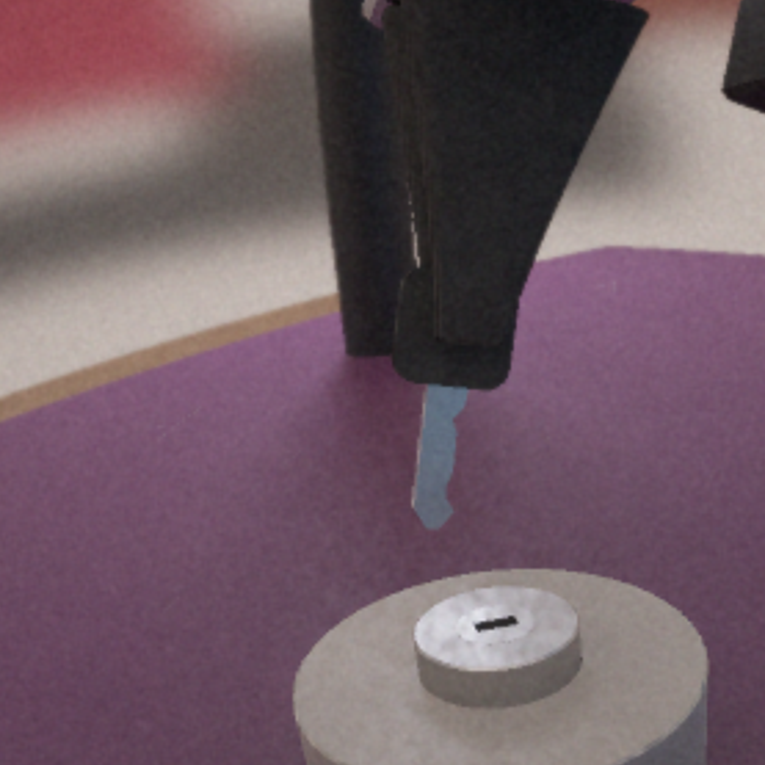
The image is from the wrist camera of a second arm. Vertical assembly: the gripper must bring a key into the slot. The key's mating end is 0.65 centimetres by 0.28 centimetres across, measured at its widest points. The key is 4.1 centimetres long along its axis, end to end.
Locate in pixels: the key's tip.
[431, 526]
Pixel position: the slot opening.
[495, 624]
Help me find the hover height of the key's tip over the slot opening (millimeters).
14.9 mm
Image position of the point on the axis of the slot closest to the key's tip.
[486, 538]
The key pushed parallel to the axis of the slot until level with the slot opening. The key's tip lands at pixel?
[441, 609]
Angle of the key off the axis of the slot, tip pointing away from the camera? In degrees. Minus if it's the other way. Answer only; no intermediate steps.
-10.6
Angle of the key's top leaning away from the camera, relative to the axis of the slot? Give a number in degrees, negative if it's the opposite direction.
10.6
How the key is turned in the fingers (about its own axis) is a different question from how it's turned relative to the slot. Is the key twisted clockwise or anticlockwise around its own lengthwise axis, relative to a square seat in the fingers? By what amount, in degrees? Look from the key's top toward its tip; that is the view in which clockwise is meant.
Hard to tell from this view: probably between 9.0° clockwise and 23.0° anticlockwise. A closer look or another angle would help.
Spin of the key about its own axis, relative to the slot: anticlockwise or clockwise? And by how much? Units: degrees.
Hard to tell from this view: probably between 11.0° clockwise and 21.0° anticlockwise. A closer look or another angle would help.
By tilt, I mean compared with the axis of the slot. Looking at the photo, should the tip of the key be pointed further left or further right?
It should be pointed further right.
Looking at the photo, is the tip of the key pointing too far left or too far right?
It's pointing too far left.
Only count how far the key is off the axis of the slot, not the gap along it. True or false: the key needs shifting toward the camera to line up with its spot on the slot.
True
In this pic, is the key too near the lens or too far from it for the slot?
Too far
